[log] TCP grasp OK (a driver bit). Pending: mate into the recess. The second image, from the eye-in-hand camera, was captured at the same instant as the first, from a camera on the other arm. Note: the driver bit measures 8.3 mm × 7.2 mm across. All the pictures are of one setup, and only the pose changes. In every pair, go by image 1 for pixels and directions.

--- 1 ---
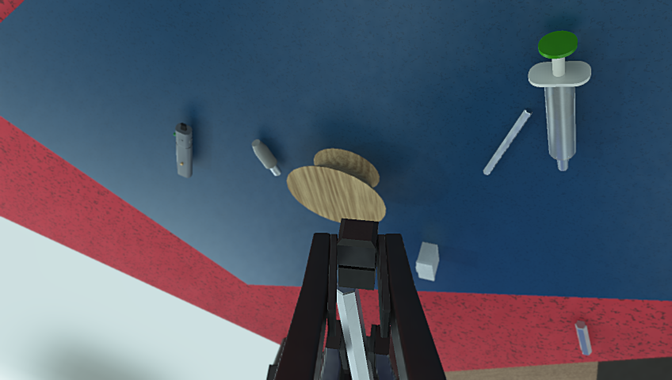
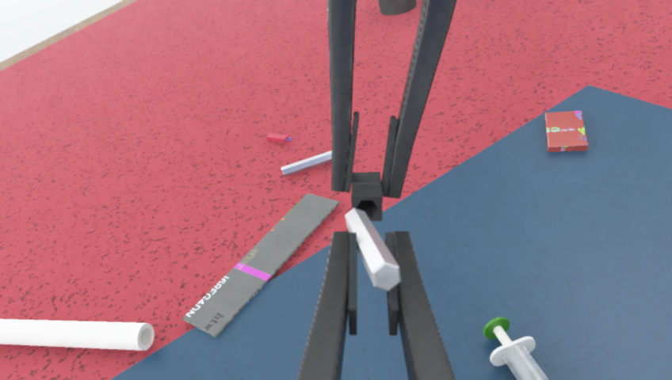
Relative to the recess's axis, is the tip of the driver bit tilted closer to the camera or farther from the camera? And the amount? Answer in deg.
13.8° farther
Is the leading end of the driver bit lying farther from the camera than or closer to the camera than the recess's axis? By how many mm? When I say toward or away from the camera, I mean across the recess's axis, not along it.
1 mm farther
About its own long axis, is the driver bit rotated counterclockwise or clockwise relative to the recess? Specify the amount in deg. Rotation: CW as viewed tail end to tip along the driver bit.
22.6° clockwise
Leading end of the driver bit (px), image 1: [345, 285]
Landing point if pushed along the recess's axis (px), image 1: [345, 274]

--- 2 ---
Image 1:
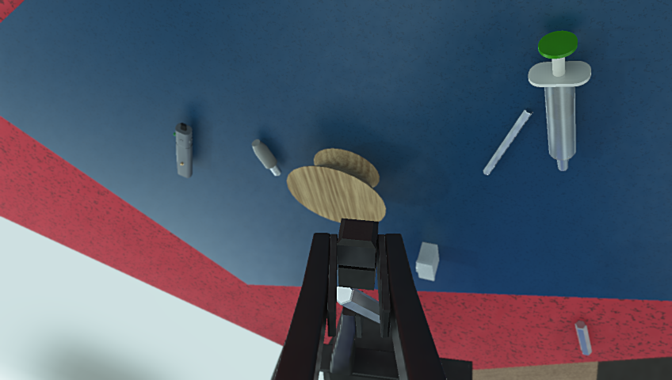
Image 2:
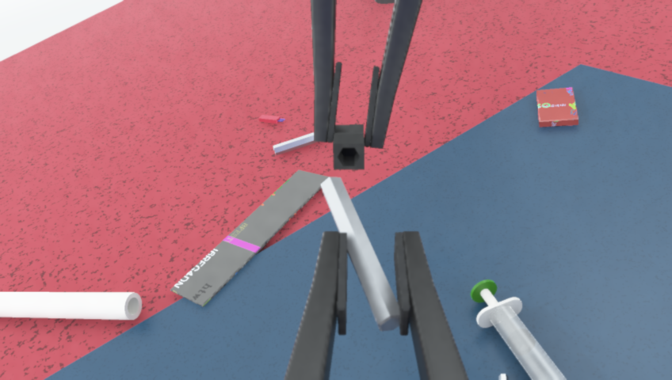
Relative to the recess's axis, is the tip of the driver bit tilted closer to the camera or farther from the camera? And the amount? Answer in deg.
19.1° closer
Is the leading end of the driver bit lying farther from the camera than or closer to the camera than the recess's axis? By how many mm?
4 mm farther
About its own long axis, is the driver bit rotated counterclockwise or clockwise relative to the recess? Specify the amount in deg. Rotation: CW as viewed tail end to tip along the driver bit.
18.7° clockwise
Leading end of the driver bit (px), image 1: [343, 293]
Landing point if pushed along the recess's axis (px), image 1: [342, 265]

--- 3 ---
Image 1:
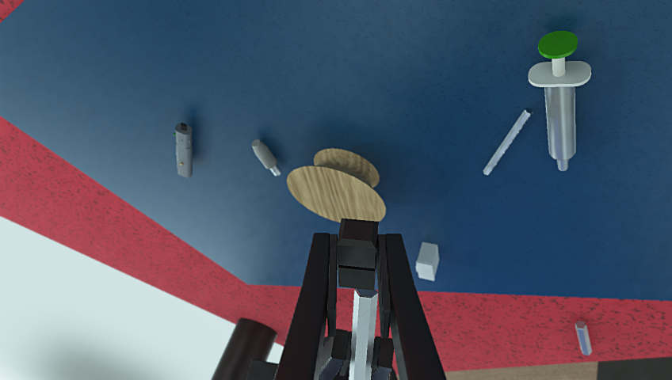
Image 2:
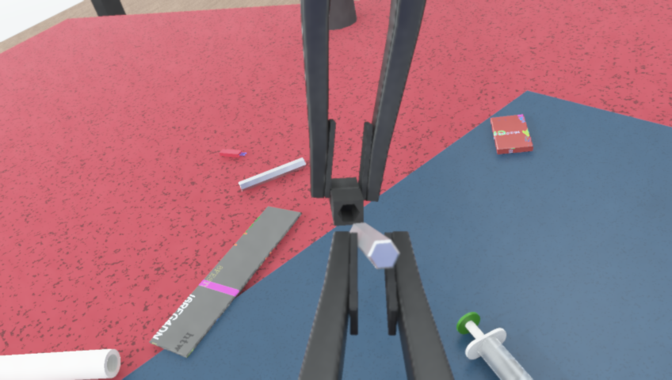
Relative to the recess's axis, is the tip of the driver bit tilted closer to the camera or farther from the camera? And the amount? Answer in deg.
22.6° farther
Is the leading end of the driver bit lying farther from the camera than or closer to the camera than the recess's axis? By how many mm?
2 mm farther
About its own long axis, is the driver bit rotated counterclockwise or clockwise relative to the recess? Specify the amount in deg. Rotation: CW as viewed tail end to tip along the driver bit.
1.2° counterclockwise
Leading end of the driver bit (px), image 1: [366, 290]
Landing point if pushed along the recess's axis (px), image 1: [366, 270]

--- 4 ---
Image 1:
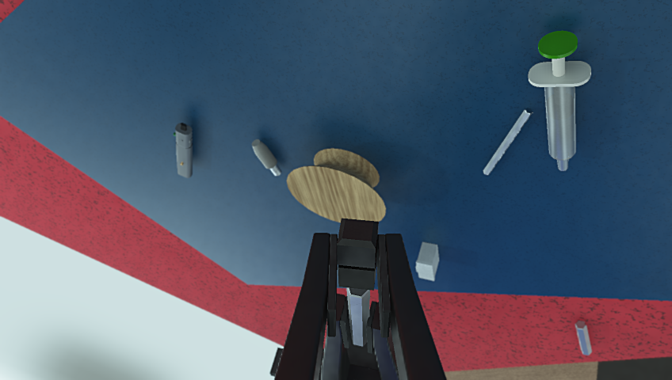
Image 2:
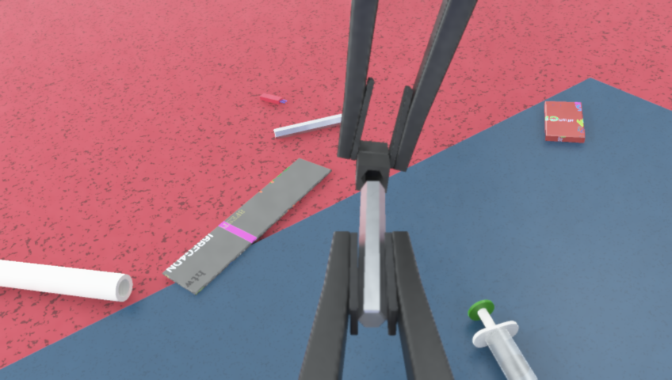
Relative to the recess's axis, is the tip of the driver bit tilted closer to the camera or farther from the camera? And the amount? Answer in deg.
10.1° closer
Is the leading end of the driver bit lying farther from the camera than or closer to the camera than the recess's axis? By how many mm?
0 mm
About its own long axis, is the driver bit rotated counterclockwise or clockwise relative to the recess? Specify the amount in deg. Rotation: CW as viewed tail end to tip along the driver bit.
6.2° counterclockwise
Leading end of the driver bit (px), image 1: [358, 287]
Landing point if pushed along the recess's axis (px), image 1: [358, 275]
